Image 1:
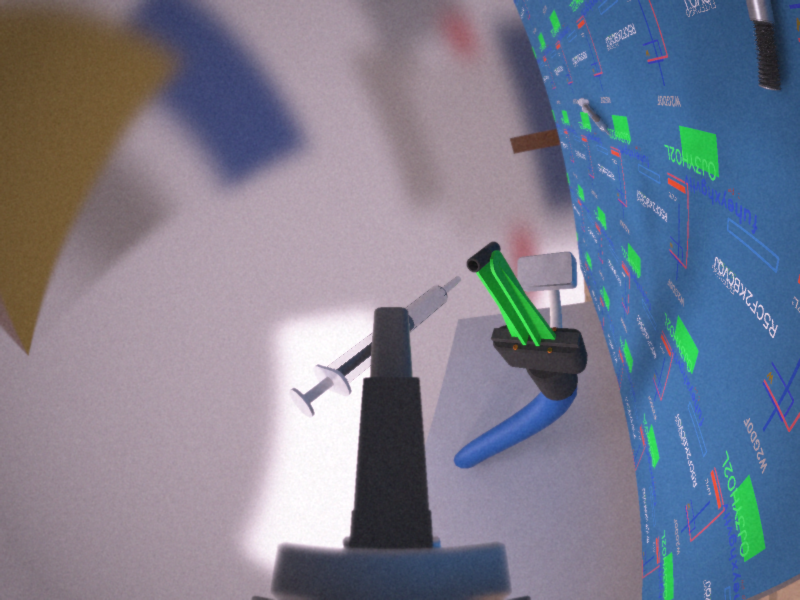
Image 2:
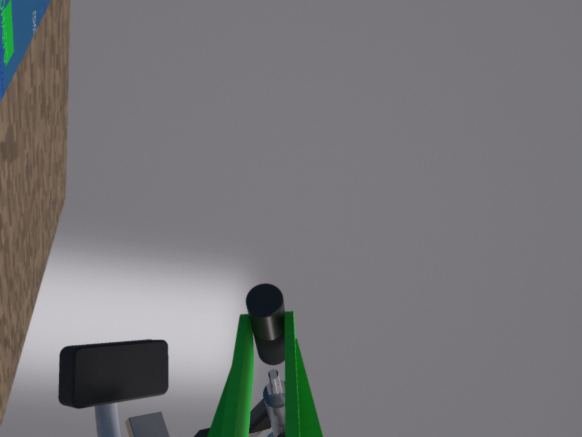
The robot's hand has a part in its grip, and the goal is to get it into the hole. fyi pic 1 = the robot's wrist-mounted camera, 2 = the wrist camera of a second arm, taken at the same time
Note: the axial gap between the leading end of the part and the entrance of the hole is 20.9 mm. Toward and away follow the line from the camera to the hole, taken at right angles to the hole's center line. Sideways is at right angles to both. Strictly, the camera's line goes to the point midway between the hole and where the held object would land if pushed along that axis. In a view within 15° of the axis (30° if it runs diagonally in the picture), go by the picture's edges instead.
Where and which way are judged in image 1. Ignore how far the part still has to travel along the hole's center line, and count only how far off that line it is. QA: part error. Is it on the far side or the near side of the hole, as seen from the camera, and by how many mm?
Near side, 1.5 mm
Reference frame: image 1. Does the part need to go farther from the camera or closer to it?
Farther from the camera, by 1.5 mm.
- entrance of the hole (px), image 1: [472, 265]
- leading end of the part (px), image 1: [458, 278]
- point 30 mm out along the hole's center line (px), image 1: [448, 285]
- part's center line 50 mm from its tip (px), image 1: [404, 322]
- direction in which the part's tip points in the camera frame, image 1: [0.64, -0.45, 0.63]
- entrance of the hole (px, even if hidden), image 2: [273, 350]
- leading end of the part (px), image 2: [273, 374]
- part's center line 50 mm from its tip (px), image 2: [281, 416]
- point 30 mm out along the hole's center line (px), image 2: [279, 383]
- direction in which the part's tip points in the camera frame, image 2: [-0.04, -0.59, -0.80]
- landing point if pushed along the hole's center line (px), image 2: [268, 350]
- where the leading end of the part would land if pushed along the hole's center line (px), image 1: [475, 265]
